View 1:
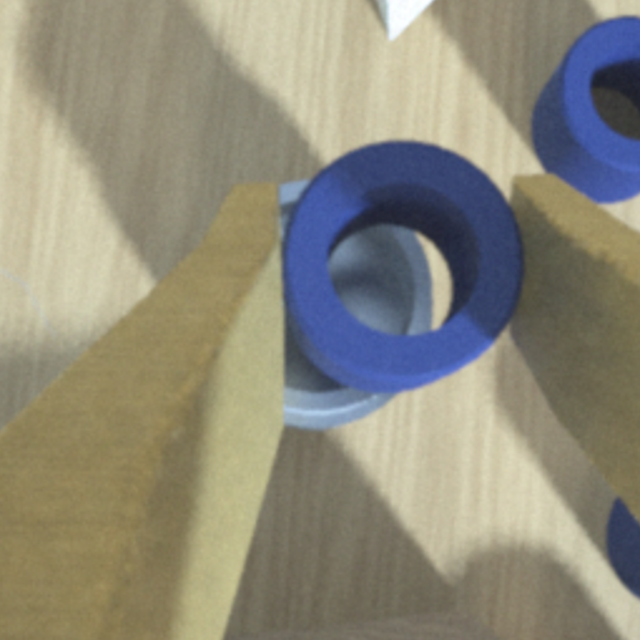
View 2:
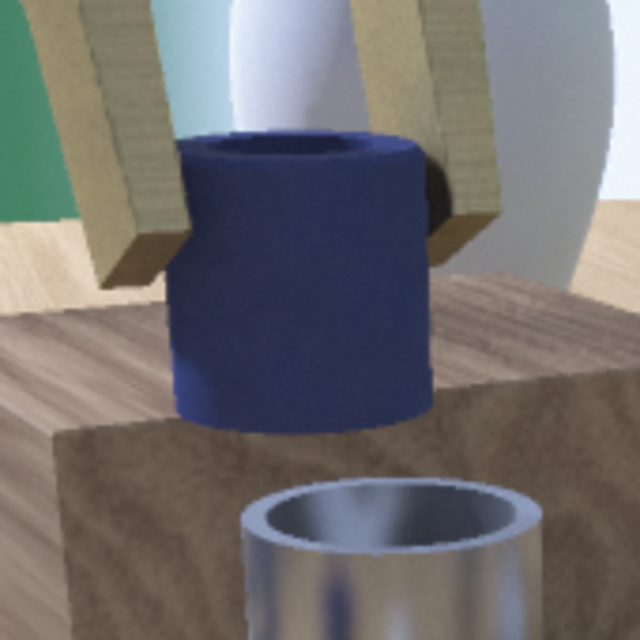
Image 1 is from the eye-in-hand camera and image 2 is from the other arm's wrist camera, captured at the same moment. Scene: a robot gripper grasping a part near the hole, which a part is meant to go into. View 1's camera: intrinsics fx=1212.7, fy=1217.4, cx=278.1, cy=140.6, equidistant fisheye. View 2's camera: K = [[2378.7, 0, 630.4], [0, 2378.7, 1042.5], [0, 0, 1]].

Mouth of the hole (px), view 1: (317, 294)
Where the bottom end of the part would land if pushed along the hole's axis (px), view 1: (380, 300)
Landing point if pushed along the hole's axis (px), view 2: (311, 519)
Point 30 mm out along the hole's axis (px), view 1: (321, 261)

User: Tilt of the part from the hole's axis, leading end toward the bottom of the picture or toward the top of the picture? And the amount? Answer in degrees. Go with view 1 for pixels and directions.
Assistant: 0°

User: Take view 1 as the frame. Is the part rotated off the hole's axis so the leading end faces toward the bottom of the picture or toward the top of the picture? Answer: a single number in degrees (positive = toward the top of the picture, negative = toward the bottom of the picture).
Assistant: 0
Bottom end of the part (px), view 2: (305, 405)

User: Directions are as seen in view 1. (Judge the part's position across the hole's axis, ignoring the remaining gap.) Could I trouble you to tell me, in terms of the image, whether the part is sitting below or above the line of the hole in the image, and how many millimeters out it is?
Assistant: Below, 1 mm
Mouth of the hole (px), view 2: (392, 513)
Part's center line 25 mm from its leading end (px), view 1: (403, 259)
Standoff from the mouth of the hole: 12 mm

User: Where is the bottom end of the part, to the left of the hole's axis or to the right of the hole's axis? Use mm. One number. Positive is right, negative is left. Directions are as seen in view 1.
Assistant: 9

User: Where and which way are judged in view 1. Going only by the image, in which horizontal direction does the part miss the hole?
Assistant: Rightward
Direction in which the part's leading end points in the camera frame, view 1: [0.01, 0.25, 0.97]
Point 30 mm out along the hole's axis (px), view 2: (380, 224)
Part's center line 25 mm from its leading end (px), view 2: (290, 153)
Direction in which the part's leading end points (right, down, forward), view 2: [0.00, 0.89, 0.46]
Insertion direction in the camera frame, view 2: [-0.01, 0.89, 0.45]
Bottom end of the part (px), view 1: (386, 289)
